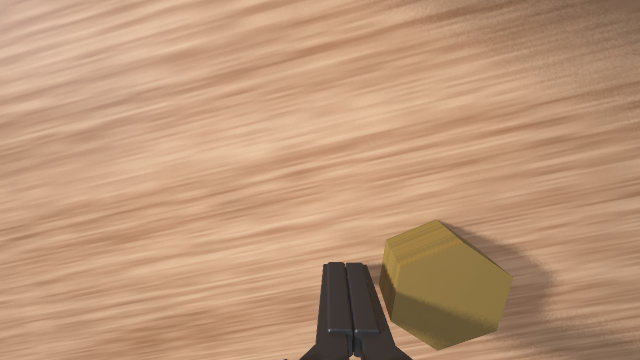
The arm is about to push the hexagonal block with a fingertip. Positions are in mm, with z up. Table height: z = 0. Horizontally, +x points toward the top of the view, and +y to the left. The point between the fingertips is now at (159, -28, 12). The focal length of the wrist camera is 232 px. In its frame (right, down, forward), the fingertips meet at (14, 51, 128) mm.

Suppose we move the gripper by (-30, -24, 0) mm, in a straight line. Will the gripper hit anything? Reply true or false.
true

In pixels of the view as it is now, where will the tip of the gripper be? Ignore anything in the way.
(384, 319)

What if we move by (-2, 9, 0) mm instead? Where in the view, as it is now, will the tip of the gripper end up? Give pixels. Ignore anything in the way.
(328, 275)
